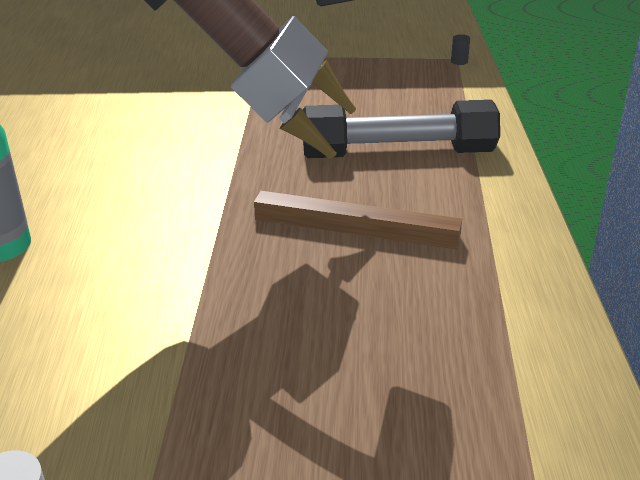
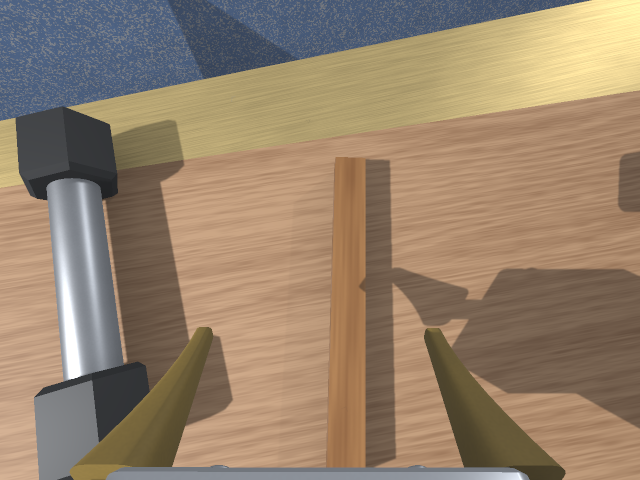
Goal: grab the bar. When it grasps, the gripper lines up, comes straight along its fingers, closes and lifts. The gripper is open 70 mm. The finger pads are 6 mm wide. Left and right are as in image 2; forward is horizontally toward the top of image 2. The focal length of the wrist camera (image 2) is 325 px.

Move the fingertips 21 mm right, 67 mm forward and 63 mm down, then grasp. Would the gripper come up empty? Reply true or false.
false

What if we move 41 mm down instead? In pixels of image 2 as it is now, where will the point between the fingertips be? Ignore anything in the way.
(318, 330)

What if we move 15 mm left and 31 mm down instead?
(283, 331)

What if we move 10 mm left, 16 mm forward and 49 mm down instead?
(298, 296)

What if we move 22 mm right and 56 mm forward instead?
(377, 178)
